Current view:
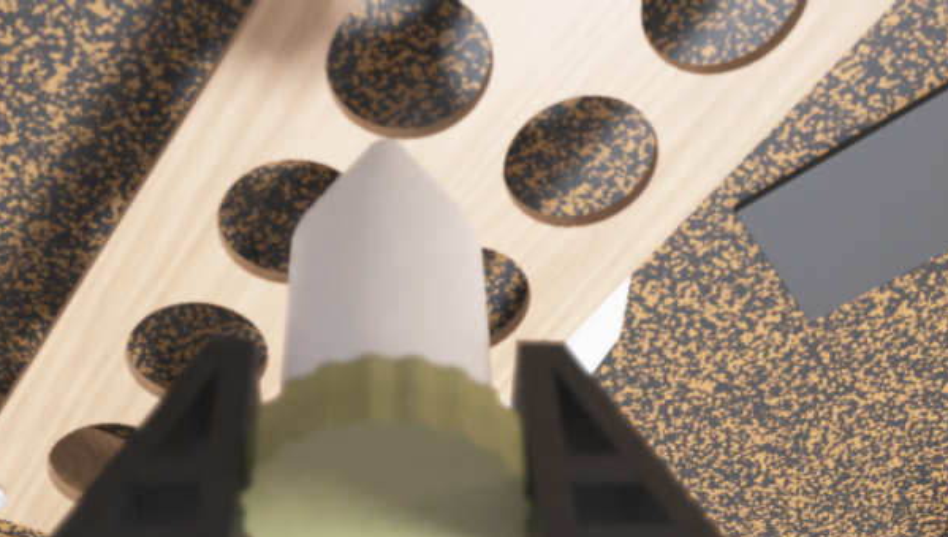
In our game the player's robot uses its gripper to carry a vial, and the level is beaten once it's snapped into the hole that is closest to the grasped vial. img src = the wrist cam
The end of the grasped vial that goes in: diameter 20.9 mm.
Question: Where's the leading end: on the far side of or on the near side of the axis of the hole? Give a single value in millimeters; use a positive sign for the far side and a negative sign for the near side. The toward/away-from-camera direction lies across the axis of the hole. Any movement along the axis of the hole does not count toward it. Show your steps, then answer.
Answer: Leading end at (386, 156), hole at (409, 67)
Gap along the axis ≈ 22.9 mm
Pushed straight in, it lands at (372, 60)
Its miss has a component of 13.3 px to the near side
Scale that way ≈ 6.7 px/mm
Offset = 13.3 / 6.7 = 2.0 mm
Final answer: -2.0
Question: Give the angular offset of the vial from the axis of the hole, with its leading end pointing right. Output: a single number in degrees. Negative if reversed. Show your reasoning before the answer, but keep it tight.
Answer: Leading end at (386, 156)
50 mm back along its center line: (386, 473)
If it were straight, that would be at (429, 461)
The difference has a component of 45.3 px left
At about 10.85 px/mm, that's 45.3 / 10.85 = 4.2 mm
Its back end leans asin(4.2 / 50) = 5° that way, so its leading end points right
Final answer: 5
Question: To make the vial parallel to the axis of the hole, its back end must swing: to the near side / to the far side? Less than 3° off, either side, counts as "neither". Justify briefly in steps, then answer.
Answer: If it were straight, the vial would be seen about 34° from end-on
It's seen about 35° from end-on
Its back end leans 35 - 34 = 1° to the far side, so its leading end points to the near side
Final answer: neither
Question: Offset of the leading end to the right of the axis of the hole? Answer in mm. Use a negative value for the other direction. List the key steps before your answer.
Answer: Leading end at (386, 156), hole at (409, 67)
Gap along the axis ≈ 22.9 mm
Pushed straight in, it lands at (372, 60)
Its miss has a component of 35.9 px left
Scale that way ≈ 7.51 px/mm
Offset = 35.9 / 7.51 = 4.8 mm
Final answer: -4.8
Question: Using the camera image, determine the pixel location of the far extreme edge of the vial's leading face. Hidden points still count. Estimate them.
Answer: (389, 174)
